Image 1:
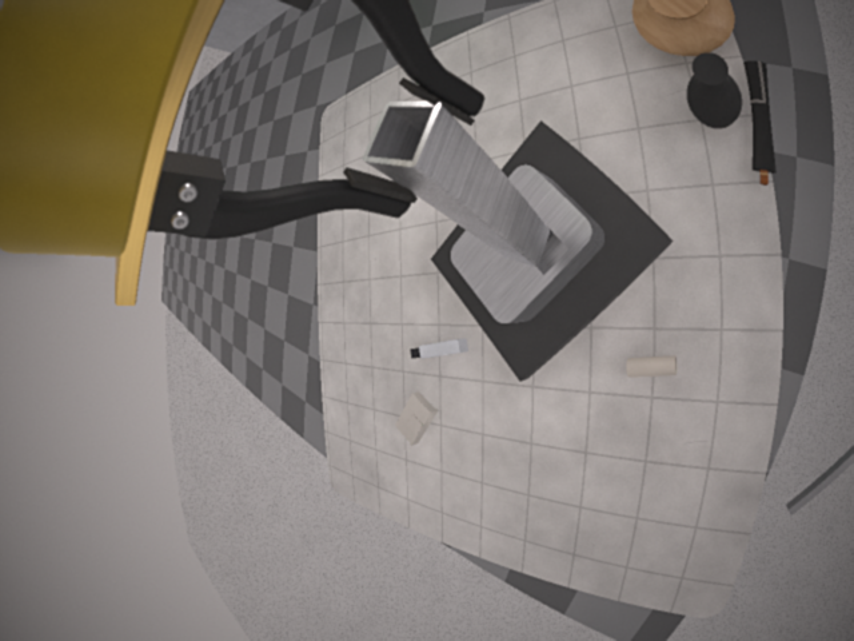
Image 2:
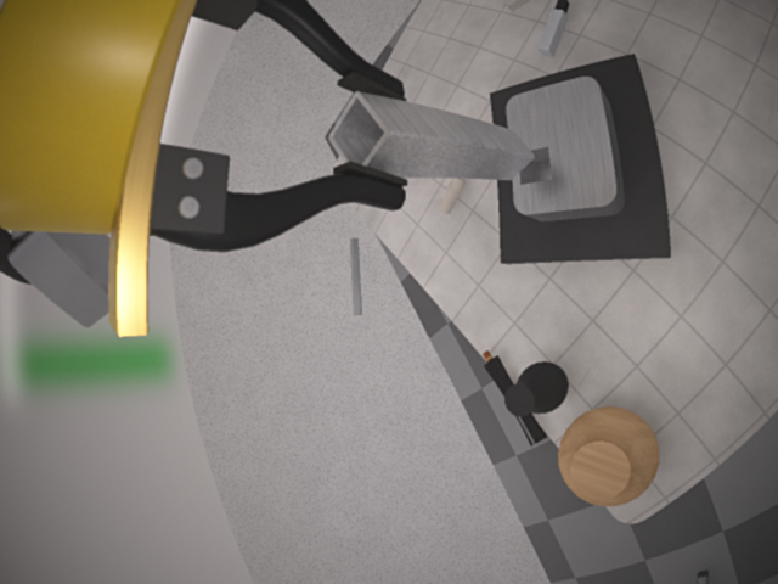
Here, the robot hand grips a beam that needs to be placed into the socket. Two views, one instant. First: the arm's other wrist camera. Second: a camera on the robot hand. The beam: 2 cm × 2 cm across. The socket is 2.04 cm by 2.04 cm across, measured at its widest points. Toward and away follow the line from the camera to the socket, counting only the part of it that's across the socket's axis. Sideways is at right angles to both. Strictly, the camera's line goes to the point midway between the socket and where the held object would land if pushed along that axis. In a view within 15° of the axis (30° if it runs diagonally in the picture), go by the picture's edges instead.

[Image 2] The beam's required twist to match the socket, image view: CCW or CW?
CW
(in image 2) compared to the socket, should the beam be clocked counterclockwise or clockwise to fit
clockwise
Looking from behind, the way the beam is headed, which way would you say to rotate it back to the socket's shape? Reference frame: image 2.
Clockwise.
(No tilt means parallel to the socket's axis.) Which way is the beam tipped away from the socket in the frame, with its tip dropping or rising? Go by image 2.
rising
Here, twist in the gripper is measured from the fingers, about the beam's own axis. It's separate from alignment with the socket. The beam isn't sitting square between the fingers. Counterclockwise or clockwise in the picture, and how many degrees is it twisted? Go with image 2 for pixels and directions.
Counterclockwise, 30°
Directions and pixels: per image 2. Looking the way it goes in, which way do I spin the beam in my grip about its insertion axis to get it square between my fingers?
Clockwise
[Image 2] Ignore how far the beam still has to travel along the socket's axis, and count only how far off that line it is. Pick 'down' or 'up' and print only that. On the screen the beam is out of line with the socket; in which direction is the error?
down
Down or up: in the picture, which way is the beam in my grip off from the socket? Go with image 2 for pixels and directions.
down
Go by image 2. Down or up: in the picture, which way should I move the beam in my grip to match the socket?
up
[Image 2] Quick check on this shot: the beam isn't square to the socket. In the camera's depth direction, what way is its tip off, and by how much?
Away from the camera, 10°
